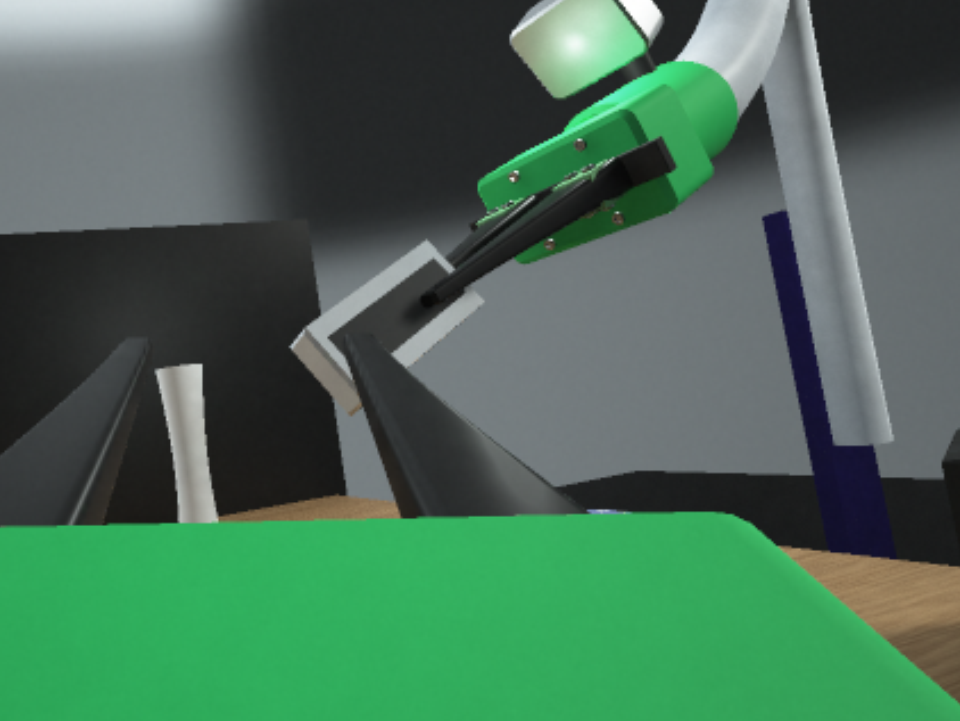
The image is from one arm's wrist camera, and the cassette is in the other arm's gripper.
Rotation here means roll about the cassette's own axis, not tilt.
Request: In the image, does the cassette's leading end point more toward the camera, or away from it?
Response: toward
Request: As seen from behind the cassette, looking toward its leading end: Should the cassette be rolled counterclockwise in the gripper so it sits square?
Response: yes
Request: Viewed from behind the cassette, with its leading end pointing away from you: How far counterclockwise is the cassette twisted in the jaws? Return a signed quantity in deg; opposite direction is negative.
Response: -18
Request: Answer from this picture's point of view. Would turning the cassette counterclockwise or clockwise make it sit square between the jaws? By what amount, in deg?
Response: clockwise, 18°
